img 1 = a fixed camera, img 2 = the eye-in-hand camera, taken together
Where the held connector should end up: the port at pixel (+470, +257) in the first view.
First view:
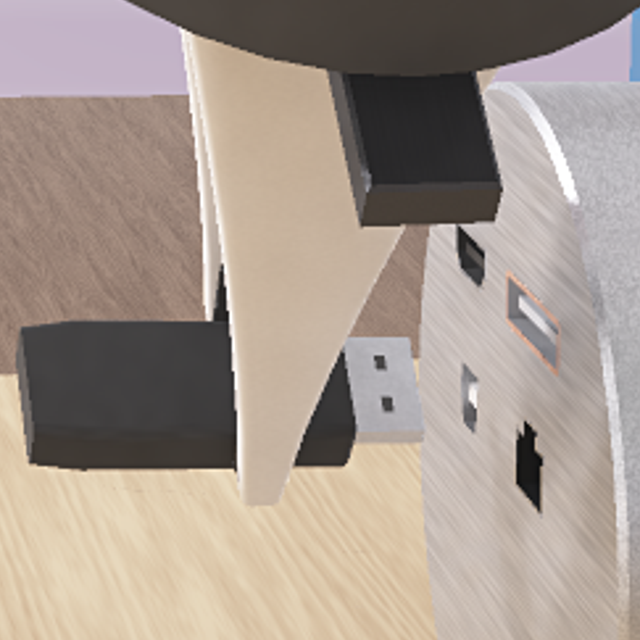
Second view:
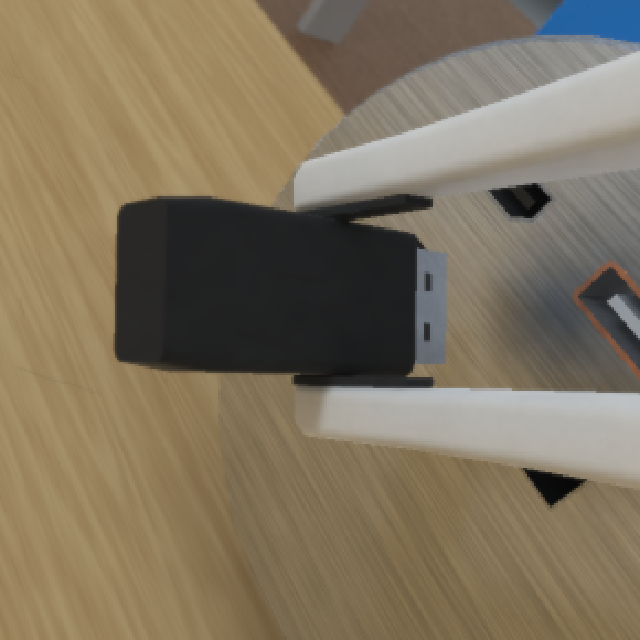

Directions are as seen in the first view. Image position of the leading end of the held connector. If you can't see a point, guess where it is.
(414, 393)

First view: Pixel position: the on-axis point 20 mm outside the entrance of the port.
(313, 261)

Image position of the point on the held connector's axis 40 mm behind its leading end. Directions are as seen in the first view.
(87, 395)

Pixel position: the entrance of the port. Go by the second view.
(502, 175)

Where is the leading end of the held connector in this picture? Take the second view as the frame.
(432, 309)

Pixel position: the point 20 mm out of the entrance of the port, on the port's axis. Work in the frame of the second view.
(404, 155)

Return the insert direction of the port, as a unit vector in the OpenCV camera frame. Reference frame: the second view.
[0.81, 0.01, 0.59]

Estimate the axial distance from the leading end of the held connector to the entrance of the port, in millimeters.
9.7 mm

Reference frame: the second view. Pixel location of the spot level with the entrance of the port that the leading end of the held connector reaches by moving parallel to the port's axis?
(477, 312)

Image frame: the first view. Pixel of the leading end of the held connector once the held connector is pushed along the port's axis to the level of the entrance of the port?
(490, 390)

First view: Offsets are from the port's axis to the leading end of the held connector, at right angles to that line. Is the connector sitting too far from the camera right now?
No

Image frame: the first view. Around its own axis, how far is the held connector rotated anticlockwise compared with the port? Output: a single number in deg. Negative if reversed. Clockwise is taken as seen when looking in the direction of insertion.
-40

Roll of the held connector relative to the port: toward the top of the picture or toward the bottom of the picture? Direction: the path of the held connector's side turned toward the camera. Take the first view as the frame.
Down

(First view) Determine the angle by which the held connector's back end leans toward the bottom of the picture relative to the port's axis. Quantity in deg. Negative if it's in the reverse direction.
-2
